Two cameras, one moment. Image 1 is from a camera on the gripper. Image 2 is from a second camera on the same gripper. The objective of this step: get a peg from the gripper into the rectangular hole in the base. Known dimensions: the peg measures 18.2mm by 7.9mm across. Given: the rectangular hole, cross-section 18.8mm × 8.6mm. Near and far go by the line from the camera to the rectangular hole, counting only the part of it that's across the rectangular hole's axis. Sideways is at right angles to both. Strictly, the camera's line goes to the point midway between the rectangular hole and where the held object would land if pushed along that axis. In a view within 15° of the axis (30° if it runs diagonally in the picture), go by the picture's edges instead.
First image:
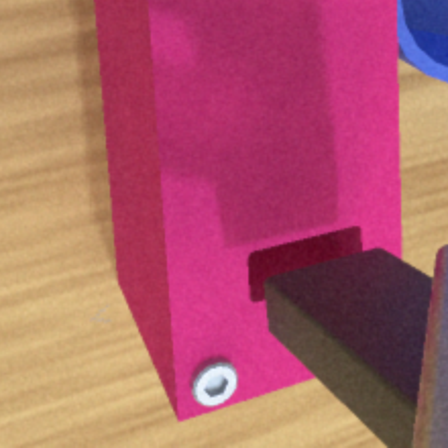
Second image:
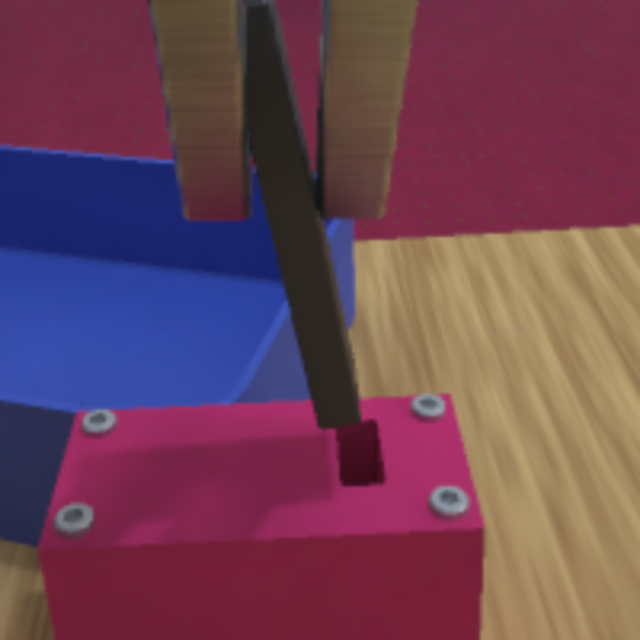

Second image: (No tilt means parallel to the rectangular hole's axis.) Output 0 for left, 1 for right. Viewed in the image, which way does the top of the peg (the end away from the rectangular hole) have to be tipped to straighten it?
1
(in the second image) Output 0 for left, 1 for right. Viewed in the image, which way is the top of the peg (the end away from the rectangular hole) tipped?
0
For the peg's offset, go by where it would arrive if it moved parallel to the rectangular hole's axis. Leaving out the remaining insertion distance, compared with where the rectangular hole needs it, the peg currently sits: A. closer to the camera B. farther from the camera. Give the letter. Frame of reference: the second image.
A
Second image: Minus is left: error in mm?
-4 mm
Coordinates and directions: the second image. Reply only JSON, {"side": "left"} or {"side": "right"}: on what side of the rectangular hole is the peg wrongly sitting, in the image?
{"side": "left"}
